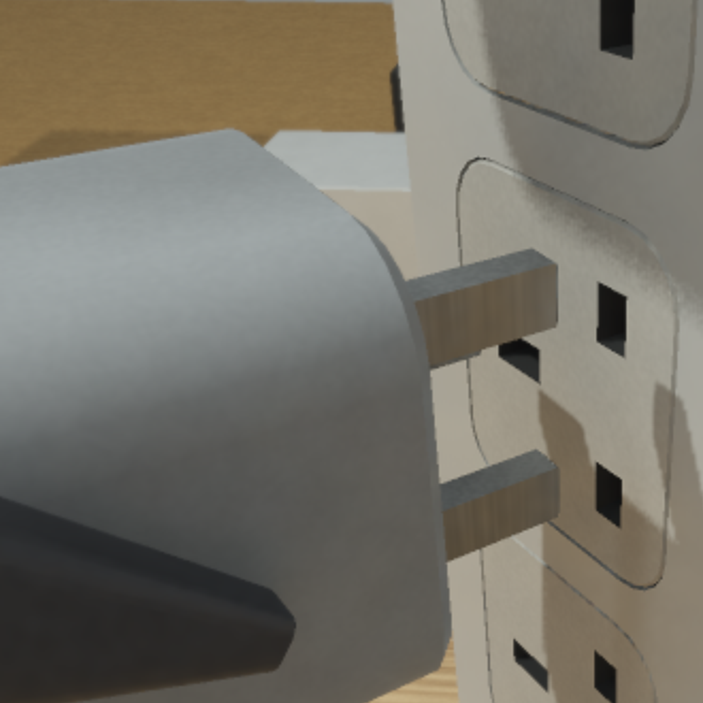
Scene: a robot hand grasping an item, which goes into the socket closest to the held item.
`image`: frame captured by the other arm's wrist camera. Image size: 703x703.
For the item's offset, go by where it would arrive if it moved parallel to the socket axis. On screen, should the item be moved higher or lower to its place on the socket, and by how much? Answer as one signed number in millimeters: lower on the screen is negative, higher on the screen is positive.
-4.9 mm
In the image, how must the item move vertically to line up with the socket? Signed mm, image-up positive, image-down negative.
-4.9 mm
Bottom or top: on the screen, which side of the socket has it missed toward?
top
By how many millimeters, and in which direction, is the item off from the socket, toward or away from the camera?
6.2 mm toward the camera
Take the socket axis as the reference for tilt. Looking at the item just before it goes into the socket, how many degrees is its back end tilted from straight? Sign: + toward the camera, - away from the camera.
-3°
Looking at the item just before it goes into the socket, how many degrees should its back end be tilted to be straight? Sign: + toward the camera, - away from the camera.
+3°
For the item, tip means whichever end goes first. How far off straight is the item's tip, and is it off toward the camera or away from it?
3°, toward the camera
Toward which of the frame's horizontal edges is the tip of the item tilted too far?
Toward the bottom edge
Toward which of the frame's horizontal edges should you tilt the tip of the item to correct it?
Toward the top edge
